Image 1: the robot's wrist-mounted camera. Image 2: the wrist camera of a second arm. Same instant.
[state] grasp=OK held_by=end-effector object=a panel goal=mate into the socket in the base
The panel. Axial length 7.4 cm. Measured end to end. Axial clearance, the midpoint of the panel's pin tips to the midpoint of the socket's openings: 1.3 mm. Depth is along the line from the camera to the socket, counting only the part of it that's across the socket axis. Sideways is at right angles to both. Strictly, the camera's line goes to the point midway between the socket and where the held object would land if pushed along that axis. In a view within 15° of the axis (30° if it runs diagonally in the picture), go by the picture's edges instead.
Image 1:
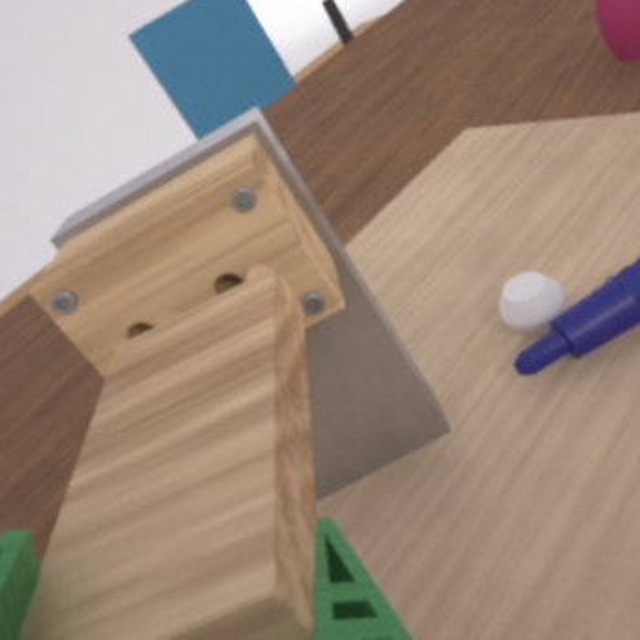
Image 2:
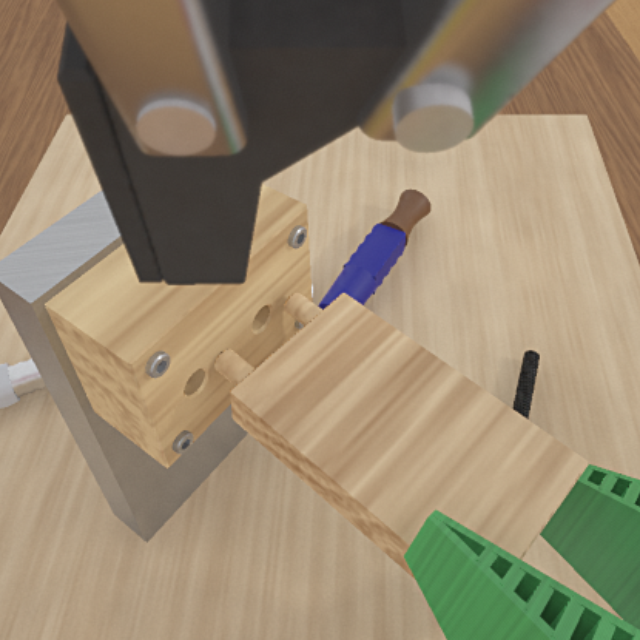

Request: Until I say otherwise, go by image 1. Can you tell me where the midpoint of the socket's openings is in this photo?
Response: (185, 313)

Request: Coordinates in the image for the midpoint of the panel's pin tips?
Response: (214, 296)

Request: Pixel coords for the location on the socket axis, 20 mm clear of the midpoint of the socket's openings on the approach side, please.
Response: (174, 366)

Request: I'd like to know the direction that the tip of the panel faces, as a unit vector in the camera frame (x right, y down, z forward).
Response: [-0.09, -0.45, 0.89]

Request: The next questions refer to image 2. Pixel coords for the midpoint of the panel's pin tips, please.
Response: (257, 328)

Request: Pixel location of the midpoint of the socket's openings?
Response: (230, 350)

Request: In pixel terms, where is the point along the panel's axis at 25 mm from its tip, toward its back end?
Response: (337, 390)

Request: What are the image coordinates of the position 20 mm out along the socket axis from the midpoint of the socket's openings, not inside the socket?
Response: (298, 392)

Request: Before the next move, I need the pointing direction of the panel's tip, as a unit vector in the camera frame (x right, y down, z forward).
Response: [-0.73, -0.52, 0.45]

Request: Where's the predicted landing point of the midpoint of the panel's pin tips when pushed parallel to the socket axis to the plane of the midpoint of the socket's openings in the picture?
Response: (253, 326)

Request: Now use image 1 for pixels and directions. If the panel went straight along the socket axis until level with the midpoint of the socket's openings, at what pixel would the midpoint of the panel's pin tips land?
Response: (215, 293)

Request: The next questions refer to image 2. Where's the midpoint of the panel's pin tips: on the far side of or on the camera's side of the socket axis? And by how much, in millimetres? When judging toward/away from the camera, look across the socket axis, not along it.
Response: 3.3 mm to the far side

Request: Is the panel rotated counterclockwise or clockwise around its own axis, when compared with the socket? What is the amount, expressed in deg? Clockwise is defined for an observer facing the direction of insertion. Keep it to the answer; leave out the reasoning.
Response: 1° clockwise

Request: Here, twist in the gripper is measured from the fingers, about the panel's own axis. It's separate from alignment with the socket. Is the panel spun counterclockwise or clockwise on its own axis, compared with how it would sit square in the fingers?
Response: Counterclockwise

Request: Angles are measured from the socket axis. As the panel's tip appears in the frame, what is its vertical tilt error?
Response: Tip tilted up
